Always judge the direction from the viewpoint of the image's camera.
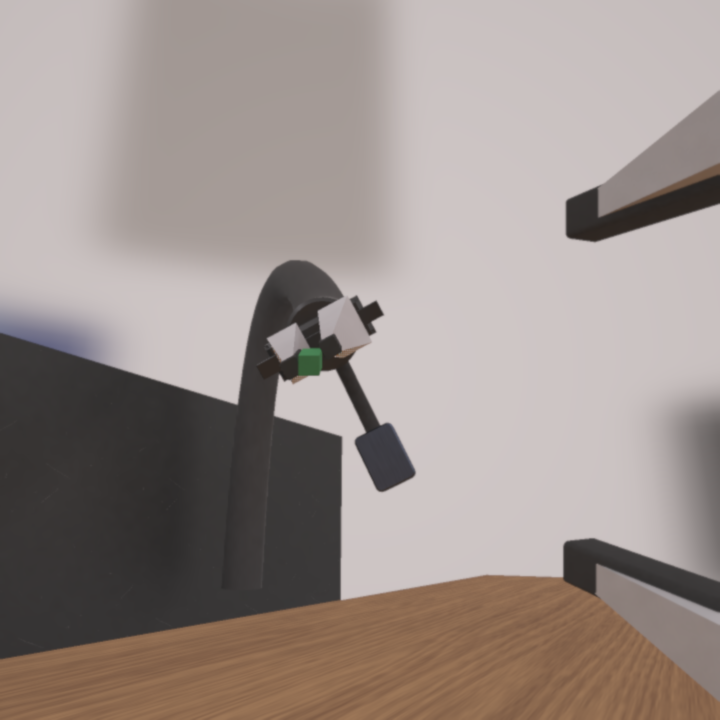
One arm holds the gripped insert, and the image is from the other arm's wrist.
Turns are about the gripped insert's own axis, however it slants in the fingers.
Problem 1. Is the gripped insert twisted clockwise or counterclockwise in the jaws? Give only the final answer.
Clockwise
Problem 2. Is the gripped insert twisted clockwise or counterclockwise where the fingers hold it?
Clockwise
